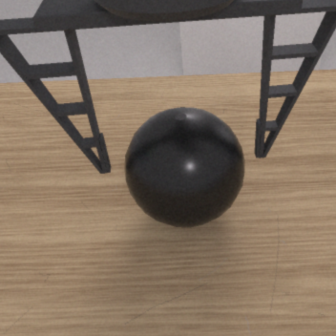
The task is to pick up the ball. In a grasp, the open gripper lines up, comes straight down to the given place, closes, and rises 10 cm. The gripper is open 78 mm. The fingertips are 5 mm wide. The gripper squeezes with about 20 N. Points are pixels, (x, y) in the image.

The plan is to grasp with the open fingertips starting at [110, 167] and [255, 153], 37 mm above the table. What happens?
It's held firmly, and lifts cleanly.
